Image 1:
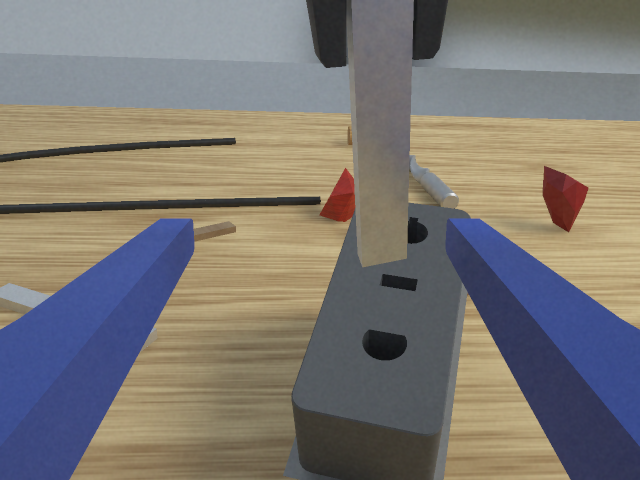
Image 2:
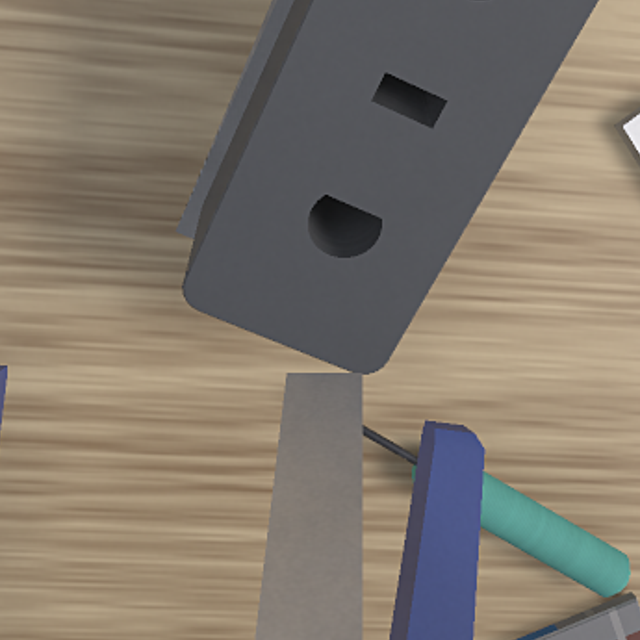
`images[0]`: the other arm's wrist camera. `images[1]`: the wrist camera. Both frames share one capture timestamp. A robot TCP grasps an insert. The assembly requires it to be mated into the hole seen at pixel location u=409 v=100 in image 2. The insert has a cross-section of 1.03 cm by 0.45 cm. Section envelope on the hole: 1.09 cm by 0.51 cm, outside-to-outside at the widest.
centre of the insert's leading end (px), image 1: (382, 256)
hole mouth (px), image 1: (398, 282)
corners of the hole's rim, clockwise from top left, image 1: (382, 273), (417, 279), (415, 291), (379, 285)
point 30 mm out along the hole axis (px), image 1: (403, 206)
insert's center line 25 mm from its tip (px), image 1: (381, 167)
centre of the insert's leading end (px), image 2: (325, 386)
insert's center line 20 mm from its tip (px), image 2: (319, 477)
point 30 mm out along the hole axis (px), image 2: (426, 170)
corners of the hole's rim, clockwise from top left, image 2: (385, 72), (447, 100), (432, 128), (370, 100)
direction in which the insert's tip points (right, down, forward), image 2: [0.06, -0.47, 0.88]
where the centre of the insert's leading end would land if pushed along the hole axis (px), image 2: (324, 258)
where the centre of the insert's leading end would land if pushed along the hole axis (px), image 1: (378, 362)
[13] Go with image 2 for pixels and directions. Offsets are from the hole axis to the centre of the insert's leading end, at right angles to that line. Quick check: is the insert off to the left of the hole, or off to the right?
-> It's off to the left.
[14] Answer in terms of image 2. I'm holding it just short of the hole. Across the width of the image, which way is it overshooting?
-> To the left.
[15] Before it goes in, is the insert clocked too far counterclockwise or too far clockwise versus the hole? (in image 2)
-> counterclockwise
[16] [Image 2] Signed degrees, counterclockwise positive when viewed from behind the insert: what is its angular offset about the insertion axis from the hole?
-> +26.3
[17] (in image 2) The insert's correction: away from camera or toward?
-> Toward the camera.
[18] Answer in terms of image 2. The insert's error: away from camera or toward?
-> Away from the camera.
